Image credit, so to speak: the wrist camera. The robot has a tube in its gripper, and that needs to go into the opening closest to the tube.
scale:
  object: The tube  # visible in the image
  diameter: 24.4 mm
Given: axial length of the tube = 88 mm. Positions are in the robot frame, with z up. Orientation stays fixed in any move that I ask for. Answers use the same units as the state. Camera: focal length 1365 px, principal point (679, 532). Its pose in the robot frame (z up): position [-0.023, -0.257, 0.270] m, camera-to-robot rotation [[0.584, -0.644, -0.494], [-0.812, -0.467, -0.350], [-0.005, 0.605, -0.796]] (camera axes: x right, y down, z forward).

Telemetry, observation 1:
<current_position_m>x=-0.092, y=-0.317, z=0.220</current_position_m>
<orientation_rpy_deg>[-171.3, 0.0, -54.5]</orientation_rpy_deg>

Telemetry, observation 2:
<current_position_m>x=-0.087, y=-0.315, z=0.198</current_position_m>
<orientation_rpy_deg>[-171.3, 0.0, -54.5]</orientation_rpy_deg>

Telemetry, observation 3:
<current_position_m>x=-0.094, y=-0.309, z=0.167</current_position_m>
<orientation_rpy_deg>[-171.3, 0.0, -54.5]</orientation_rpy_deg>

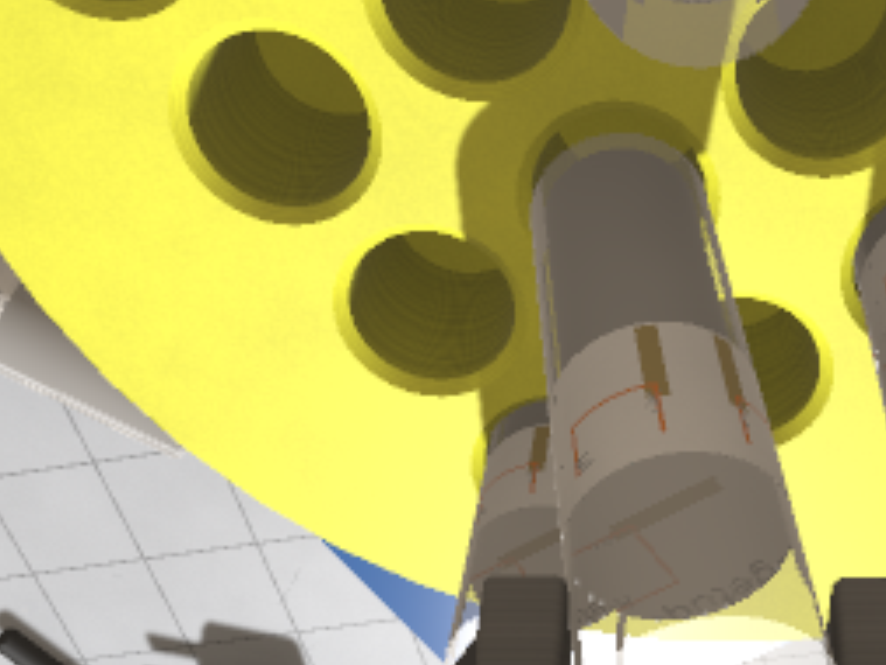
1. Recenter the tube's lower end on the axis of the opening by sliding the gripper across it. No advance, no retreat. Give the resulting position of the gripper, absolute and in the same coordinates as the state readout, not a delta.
x=-0.096, y=-0.310, z=0.167

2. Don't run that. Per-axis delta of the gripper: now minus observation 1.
x=-0.002, y=0.008, z=-0.053

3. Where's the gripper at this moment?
x=-0.094, y=-0.309, z=0.167

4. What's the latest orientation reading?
[-171.3, 0.0, -54.5]
